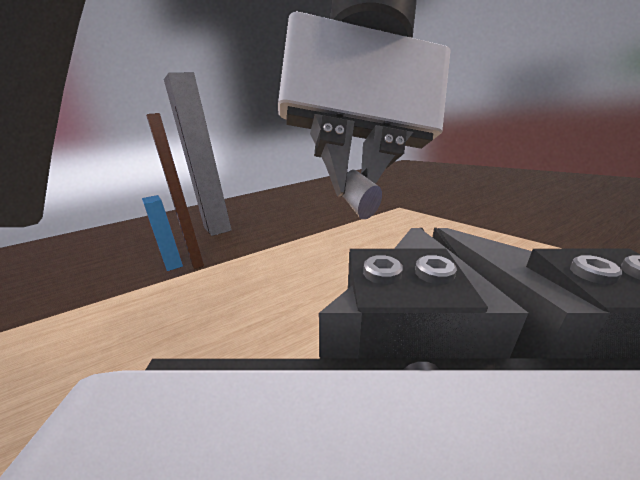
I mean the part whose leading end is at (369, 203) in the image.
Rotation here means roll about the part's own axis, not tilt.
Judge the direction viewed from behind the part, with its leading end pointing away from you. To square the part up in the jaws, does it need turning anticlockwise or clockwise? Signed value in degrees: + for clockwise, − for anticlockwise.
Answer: 14
